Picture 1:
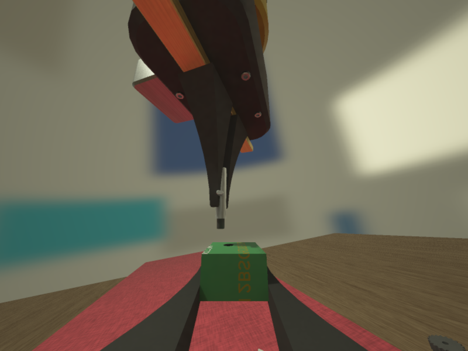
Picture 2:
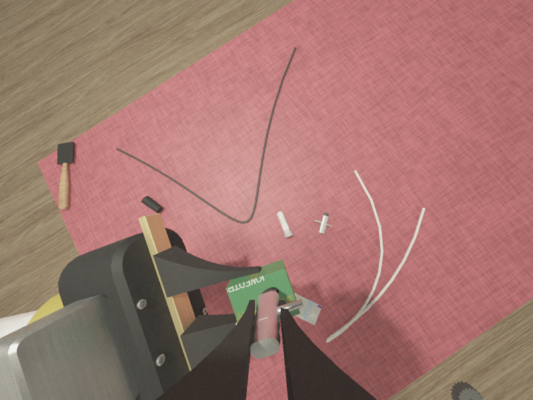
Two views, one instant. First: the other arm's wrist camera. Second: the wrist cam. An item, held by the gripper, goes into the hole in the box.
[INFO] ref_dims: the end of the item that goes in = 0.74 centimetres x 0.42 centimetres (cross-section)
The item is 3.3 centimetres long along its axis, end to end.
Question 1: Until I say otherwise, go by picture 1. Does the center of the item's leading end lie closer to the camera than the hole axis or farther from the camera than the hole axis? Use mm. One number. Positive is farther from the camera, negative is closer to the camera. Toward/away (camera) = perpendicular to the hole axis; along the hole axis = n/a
0

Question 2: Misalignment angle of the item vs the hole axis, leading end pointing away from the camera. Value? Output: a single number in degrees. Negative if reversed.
1.7

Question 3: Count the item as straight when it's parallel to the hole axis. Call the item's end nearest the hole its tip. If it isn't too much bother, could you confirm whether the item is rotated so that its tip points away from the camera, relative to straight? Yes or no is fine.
Yes

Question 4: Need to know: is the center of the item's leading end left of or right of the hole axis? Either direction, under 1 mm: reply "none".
left

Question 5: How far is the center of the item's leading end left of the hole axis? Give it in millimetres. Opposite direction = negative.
4
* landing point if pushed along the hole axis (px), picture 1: [220, 244]
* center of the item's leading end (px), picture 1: [220, 228]
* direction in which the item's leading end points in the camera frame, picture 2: [0.05, -0.01, 1.00]
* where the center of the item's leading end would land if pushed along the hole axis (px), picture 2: [268, 285]
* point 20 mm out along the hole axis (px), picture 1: [228, 206]
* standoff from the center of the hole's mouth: 8 mm
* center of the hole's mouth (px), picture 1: [228, 244]
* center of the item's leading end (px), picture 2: [268, 292]

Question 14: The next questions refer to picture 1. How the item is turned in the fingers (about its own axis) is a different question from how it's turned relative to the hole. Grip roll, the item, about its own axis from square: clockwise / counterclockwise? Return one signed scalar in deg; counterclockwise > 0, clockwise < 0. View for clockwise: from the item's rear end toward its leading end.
20.4
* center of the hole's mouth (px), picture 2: [271, 292]
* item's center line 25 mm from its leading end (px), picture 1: [221, 183]
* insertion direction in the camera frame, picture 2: [0.02, 0.00, 1.00]
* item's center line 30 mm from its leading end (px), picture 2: [265, 340]
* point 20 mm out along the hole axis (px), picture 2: [271, 316]

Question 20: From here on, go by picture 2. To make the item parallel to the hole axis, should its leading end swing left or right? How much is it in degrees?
left, 1.6°

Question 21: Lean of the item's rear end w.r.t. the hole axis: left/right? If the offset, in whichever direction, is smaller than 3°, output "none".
none
